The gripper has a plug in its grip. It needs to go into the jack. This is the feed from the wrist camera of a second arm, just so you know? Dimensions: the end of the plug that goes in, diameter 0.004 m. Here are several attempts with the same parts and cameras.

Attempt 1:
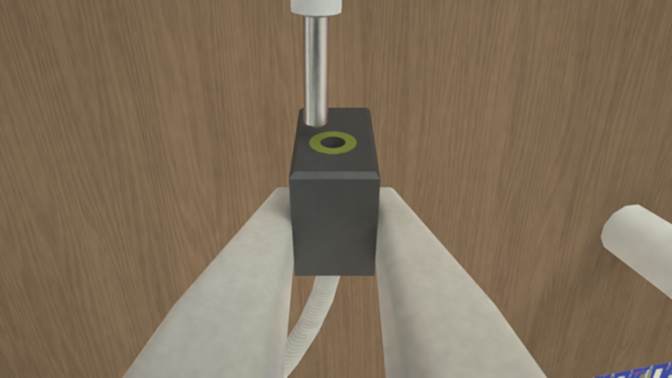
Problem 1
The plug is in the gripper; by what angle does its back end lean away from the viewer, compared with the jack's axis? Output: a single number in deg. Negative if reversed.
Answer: 3
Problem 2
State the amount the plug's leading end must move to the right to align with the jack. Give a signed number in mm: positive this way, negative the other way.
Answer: 2.8
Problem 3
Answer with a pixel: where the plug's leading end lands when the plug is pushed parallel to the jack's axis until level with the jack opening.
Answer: (316, 138)

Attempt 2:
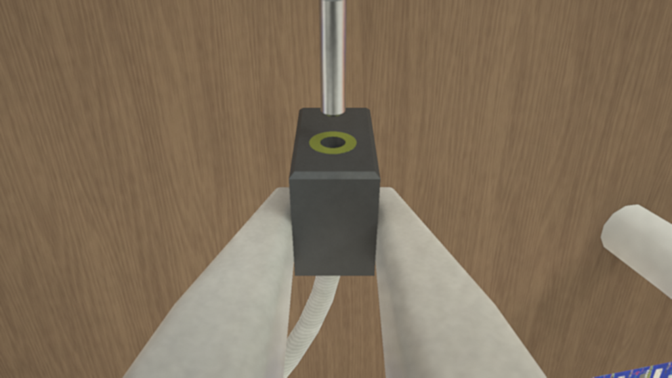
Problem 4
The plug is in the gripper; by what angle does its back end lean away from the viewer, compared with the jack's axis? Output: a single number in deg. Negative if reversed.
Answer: 0
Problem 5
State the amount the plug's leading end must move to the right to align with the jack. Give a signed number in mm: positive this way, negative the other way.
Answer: 0.0
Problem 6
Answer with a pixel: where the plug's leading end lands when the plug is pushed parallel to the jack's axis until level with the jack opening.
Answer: (333, 142)

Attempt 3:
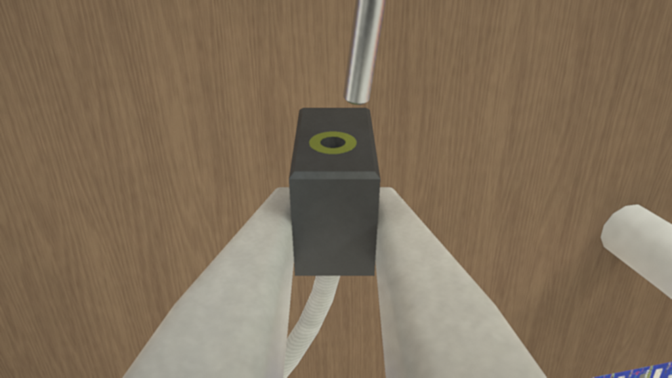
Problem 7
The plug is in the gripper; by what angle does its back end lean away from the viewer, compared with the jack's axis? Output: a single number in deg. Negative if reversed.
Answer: -3
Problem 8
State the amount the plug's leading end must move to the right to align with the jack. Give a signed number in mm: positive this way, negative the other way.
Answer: -3.5
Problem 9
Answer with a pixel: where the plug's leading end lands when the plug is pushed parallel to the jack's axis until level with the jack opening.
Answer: (354, 154)

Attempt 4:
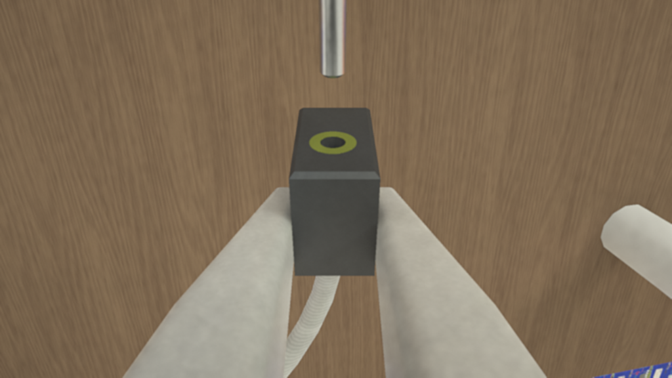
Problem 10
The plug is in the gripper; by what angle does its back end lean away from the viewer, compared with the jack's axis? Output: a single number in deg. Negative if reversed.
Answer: 0
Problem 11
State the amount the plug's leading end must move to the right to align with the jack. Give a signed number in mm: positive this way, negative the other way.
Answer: 0.0
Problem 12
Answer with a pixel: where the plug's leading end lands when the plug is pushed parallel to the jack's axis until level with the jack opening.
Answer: (332, 142)

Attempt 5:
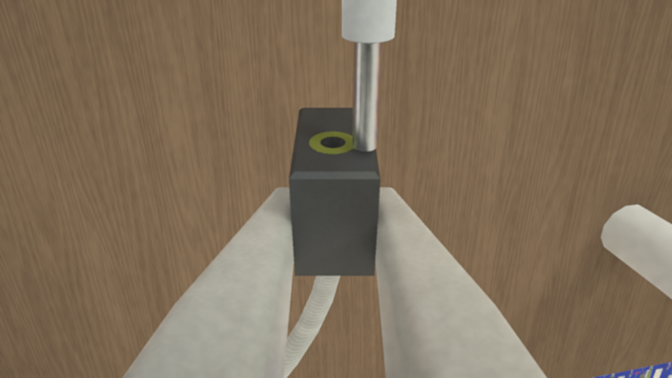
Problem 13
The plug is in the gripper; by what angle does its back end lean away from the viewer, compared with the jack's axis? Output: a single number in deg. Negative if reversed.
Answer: 1
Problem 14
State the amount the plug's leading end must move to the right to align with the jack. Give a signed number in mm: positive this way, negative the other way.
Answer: -5.2
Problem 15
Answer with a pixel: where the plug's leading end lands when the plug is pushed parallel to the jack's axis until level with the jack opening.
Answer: (364, 149)

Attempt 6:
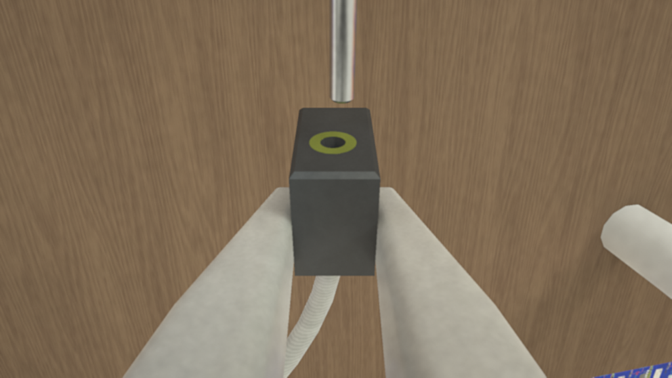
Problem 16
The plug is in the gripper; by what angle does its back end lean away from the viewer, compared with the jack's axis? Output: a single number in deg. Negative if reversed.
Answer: 0
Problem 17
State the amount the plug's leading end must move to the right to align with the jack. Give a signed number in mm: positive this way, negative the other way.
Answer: -1.4
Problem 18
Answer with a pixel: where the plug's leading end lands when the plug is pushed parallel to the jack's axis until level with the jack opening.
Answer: (341, 142)

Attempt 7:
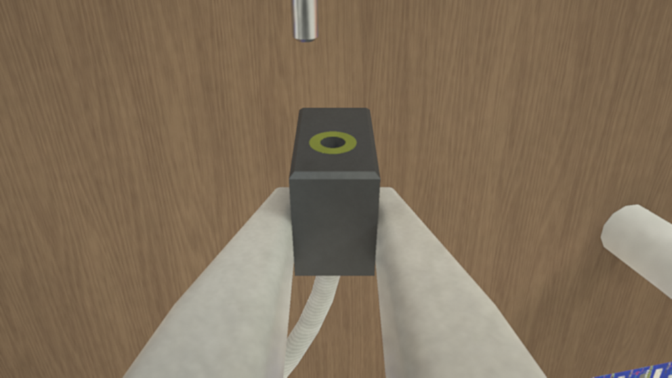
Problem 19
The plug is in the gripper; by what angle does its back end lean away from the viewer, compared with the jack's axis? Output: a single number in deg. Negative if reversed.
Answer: 0
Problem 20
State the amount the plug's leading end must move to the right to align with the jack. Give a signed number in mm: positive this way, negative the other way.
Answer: 4.0
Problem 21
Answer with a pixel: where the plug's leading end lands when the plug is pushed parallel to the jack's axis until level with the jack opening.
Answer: (308, 136)

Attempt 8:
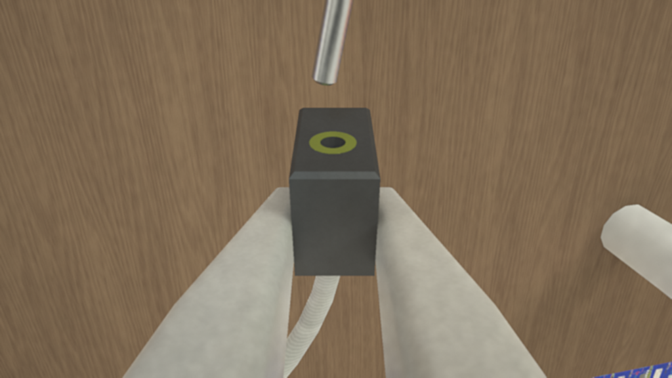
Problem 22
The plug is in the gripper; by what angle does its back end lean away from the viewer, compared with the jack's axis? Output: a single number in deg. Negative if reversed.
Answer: 0
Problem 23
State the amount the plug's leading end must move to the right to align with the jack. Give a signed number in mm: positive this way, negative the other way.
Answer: 1.4
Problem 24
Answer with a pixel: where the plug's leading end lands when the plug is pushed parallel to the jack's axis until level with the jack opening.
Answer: (324, 143)
